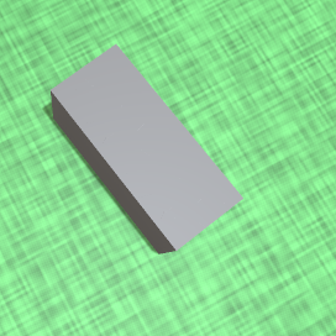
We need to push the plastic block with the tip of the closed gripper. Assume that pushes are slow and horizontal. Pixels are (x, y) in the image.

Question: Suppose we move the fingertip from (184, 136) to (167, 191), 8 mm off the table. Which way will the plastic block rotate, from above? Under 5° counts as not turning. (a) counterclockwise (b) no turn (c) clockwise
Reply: c
